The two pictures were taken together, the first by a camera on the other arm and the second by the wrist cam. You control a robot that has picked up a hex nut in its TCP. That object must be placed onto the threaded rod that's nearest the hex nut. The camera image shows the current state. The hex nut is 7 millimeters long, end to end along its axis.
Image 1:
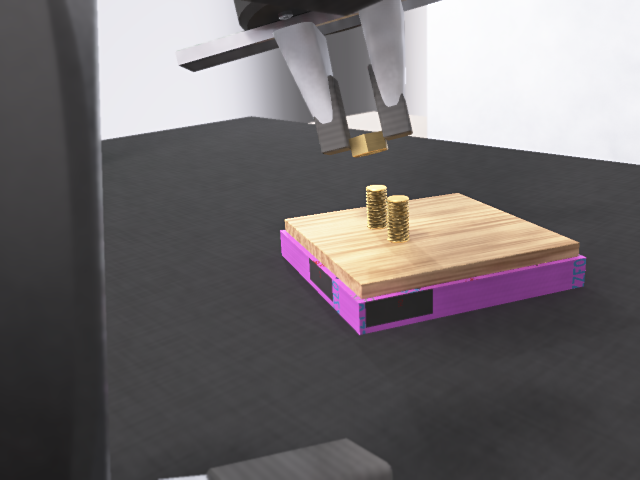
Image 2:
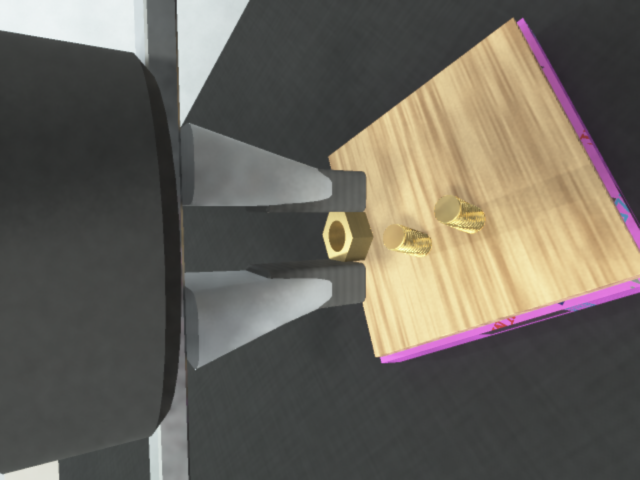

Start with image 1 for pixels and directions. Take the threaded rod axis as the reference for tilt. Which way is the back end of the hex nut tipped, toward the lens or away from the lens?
Away from the lens
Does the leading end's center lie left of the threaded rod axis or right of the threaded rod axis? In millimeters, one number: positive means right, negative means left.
-1.7
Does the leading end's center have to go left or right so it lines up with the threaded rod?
Right
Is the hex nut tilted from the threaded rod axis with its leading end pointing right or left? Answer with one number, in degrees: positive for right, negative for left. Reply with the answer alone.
11
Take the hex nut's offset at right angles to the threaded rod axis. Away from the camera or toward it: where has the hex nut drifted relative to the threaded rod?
Away from it
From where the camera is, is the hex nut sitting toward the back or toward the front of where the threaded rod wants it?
back
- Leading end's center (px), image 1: (370, 153)
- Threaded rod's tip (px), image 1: (376, 187)
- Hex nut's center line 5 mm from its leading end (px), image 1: (367, 140)
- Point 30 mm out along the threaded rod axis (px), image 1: (374, 105)
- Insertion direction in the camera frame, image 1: [0.05, 0.95, 0.32]
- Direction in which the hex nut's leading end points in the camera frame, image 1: [0.23, 0.97, 0.04]
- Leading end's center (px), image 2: (357, 235)
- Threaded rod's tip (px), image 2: (393, 236)
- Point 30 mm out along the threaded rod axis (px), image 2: (320, 215)
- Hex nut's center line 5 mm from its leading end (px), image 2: (342, 236)
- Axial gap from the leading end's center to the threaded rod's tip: 12.2 mm
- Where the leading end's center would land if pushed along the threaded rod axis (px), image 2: (384, 242)
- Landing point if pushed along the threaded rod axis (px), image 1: (371, 185)
